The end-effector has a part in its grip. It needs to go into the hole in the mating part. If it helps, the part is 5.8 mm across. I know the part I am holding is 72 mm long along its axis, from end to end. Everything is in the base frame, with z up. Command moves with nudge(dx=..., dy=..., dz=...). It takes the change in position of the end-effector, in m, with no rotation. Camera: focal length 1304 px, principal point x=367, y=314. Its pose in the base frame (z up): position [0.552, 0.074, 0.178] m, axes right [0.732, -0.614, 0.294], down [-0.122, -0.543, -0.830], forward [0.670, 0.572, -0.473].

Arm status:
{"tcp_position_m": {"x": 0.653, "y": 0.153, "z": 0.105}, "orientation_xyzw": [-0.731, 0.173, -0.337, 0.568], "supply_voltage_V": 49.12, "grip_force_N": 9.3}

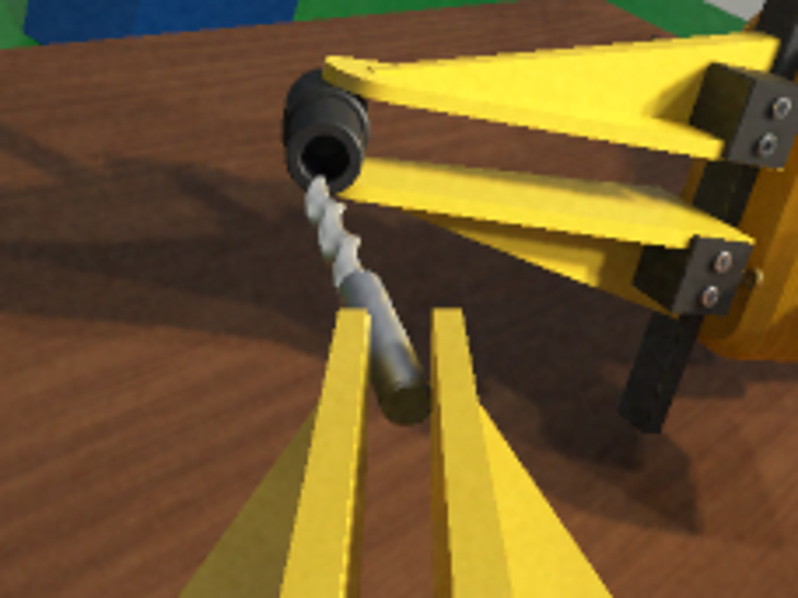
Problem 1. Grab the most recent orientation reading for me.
[-0.731, 0.173, -0.337, 0.568]

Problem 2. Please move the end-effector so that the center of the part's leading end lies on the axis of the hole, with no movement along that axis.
nudge(dx=0.000, dy=0.000, dz=0.003)
